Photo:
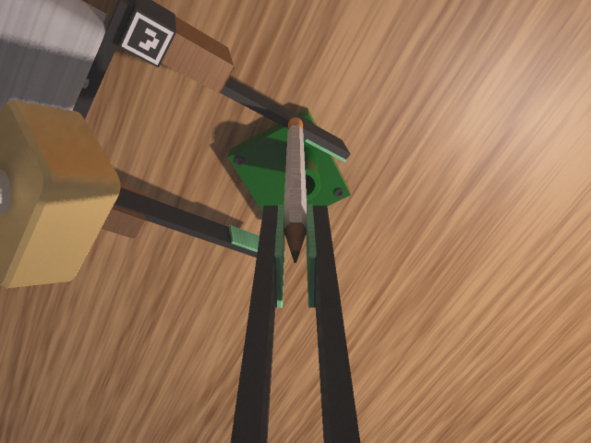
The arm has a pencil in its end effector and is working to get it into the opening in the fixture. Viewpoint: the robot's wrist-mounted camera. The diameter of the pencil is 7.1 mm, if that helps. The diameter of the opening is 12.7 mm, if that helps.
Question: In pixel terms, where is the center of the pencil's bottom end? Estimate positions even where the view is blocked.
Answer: (295,124)

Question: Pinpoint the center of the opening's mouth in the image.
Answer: (303,185)

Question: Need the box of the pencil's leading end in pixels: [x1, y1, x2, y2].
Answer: [290, 119, 300, 129]

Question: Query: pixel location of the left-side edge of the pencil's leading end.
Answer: (290,124)

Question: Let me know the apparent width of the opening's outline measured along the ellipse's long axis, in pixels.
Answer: 24

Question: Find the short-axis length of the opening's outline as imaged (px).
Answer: 22

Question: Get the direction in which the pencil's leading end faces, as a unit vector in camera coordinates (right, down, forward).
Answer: [0.00, -0.47, 0.88]

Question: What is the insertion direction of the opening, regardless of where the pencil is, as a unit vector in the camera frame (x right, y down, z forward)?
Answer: [-0.02, -0.47, 0.88]

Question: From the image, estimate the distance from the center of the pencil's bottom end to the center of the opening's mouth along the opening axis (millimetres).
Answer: 0.2

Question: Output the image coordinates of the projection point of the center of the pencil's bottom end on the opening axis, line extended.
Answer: (303,185)

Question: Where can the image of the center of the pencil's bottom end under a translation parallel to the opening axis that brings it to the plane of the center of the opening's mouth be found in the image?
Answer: (295,124)

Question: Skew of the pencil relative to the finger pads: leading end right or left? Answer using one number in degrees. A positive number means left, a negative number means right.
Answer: 0

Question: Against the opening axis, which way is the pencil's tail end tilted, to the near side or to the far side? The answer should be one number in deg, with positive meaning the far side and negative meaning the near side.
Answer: 0

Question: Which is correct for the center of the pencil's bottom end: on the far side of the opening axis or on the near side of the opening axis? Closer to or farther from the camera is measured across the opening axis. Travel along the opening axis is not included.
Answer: Near side

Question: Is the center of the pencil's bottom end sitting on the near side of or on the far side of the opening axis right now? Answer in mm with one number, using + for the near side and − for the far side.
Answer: 32.8

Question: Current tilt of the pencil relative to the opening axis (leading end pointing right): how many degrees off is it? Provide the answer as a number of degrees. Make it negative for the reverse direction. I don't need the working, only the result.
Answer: 1
